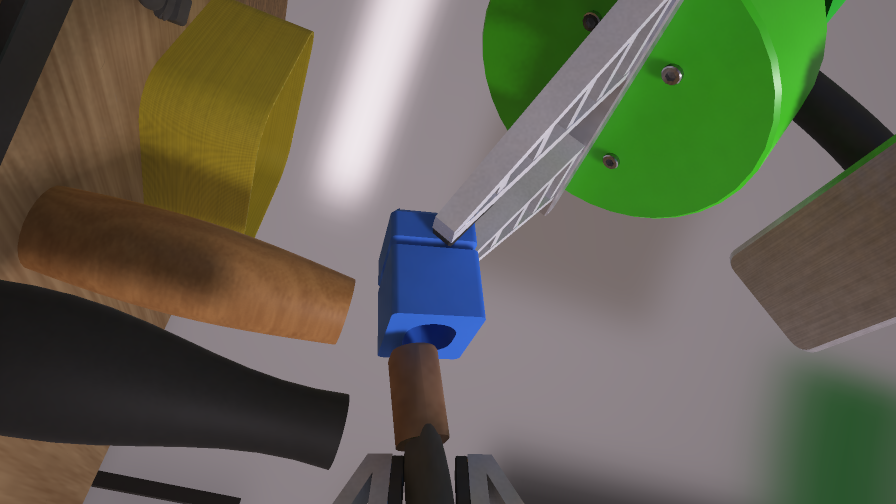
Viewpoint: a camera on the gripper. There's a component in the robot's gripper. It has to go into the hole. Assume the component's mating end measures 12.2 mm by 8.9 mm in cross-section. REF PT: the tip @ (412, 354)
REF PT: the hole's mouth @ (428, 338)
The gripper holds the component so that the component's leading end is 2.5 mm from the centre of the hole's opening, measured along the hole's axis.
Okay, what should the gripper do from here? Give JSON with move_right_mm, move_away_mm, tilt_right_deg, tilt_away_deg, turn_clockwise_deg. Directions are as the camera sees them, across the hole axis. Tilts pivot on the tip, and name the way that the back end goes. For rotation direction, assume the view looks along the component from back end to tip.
{"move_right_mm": 3.3, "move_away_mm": -1.3, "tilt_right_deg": -5, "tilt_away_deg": -1, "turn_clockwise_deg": 0}

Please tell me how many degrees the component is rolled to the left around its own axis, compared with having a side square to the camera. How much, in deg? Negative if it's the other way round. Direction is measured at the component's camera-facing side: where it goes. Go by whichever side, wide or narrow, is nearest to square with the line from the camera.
-13

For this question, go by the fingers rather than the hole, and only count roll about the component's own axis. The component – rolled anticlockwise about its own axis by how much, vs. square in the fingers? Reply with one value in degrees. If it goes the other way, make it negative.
-12

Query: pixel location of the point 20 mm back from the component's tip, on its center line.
(424, 465)

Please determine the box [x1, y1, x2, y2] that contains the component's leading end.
[389, 342, 435, 365]

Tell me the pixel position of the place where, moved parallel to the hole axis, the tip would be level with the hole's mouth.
(411, 341)

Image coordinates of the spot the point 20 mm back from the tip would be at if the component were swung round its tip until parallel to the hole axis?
(415, 466)

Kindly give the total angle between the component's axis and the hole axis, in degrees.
5°
